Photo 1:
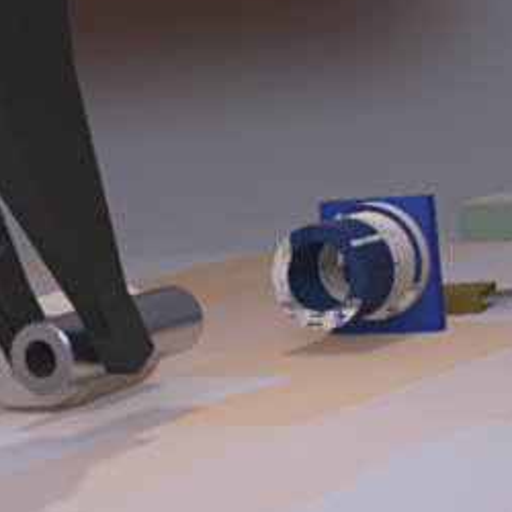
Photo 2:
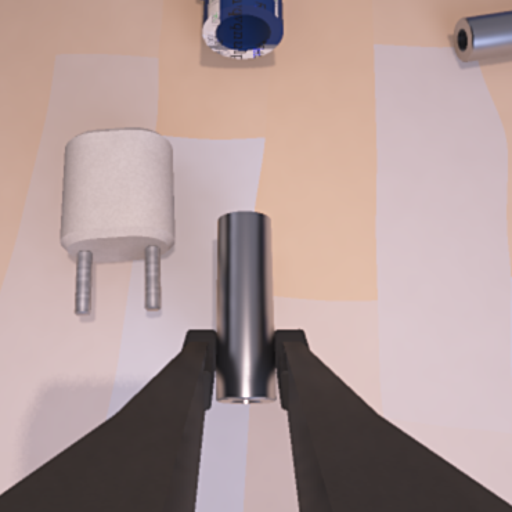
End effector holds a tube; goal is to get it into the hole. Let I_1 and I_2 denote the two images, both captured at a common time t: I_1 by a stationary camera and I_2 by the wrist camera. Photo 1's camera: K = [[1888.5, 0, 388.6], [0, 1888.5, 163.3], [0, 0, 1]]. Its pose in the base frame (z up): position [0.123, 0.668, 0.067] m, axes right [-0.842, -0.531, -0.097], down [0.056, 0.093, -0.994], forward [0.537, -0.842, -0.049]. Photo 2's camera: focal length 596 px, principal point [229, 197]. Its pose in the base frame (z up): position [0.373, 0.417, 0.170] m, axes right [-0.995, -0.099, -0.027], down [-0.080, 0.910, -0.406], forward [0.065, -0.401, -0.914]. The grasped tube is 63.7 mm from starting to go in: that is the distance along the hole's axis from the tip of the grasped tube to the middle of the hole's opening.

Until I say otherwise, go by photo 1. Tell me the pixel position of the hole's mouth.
[318, 277]

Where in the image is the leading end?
[174, 319]

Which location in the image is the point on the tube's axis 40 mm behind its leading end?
[61, 353]

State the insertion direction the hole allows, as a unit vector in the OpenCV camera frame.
[0.45, -0.09, 0.89]

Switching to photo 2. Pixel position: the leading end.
[244, 221]

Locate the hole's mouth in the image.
[243, 33]

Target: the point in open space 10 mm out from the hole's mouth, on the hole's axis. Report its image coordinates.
[243, 59]

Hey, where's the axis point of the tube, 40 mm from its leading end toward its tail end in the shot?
[245, 373]

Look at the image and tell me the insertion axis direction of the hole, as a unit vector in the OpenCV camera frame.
[0.00, -0.91, 0.41]

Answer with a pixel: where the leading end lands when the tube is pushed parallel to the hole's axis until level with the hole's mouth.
[243, 33]

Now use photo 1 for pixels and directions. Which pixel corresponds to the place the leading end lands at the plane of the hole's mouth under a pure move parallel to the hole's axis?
[318, 277]
